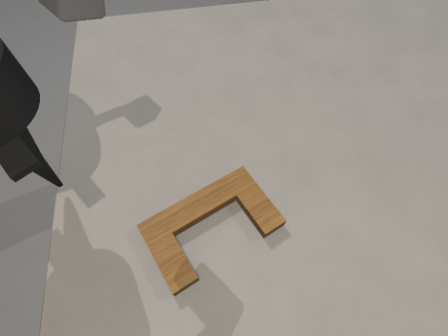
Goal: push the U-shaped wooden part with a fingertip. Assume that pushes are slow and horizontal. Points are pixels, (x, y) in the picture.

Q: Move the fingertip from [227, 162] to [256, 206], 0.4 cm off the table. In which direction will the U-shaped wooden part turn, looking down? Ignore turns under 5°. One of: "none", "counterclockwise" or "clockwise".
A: clockwise

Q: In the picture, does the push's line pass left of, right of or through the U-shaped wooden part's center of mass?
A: Right of it
